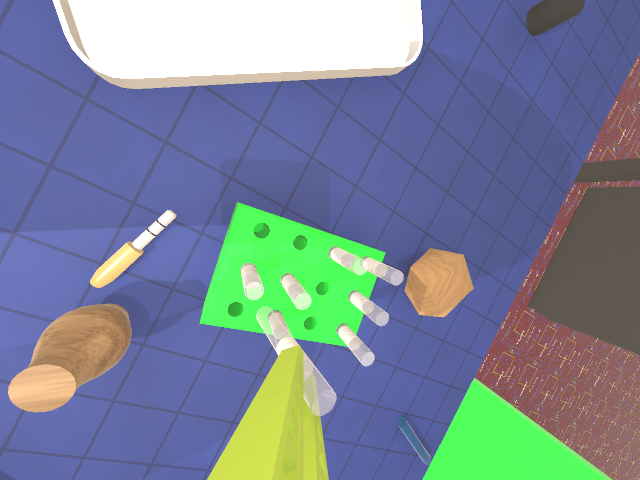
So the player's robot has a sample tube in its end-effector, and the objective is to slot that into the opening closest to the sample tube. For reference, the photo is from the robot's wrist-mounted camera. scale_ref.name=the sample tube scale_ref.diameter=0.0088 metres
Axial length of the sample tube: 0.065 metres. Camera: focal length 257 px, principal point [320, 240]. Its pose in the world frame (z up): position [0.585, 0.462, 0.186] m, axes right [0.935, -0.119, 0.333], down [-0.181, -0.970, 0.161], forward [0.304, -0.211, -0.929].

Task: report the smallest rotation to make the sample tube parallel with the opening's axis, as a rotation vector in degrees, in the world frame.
[-3, -9, 0]
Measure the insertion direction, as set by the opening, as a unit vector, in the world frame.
[0.00, 0.00, -1.00]
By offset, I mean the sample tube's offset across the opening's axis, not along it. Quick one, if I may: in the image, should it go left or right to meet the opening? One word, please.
left
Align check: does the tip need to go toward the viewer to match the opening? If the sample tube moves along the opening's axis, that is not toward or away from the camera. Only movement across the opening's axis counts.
no
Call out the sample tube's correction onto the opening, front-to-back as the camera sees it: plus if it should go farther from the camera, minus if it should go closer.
+4.0 mm
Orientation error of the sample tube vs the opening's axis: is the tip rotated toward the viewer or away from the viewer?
toward
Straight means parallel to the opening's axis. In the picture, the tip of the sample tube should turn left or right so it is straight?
right
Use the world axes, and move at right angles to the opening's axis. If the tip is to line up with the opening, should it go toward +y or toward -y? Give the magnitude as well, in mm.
3.9 mm -y
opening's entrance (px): [235, 309]
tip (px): [263, 313]
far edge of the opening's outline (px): [237, 316]
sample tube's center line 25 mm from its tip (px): [280, 337]
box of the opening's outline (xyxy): [227, 301, 243, 316]
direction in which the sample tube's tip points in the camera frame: [-0.48, -0.18, 0.86]
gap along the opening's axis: 23.2 mm
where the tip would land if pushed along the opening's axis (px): [258, 297]
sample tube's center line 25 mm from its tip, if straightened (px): [271, 338]
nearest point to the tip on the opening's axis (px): [237, 328]
